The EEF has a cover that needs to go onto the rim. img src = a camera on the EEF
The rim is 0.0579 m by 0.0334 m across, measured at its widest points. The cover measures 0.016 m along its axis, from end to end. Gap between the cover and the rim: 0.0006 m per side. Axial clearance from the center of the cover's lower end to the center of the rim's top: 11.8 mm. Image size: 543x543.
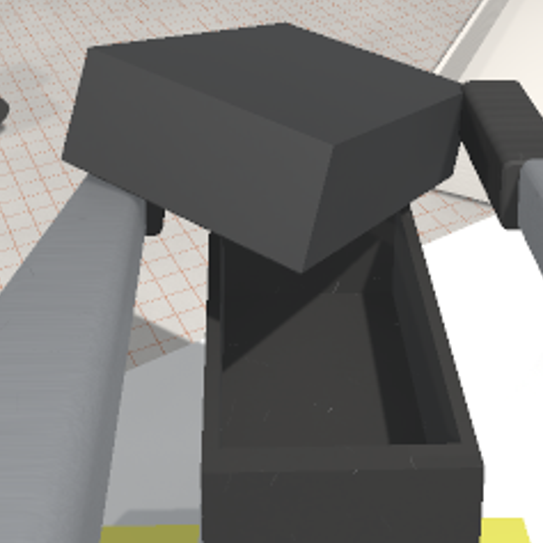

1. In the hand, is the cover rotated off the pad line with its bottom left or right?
Left
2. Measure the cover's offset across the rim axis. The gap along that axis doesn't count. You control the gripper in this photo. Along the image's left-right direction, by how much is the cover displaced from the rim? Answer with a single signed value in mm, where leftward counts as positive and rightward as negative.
+6.6 mm
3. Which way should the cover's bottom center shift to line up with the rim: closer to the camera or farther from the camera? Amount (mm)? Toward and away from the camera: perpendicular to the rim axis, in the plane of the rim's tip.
15.1 mm closer
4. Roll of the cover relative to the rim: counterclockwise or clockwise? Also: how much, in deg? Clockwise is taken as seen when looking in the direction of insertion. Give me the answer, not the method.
31.3° clockwise
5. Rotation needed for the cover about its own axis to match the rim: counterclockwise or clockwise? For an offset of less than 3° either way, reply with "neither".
Counterclockwise
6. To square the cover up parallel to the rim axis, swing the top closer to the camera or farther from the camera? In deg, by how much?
14.2° closer
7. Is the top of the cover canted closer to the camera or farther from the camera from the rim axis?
Farther
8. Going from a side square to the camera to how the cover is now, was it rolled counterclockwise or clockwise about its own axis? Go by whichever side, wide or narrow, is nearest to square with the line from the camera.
Clockwise
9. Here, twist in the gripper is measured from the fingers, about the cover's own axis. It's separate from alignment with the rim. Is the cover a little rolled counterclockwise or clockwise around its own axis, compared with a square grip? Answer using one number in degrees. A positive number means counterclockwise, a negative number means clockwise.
-29.6
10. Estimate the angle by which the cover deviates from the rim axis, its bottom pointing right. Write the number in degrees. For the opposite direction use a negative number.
-13.4
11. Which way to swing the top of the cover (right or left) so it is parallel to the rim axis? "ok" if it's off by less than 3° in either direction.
Left
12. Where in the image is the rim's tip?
[322, 301]
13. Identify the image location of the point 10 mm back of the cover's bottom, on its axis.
[294, 108]
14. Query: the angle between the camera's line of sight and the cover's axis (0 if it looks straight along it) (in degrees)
72.1
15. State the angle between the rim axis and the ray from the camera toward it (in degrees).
51.4
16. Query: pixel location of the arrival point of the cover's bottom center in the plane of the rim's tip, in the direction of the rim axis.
[278, 235]
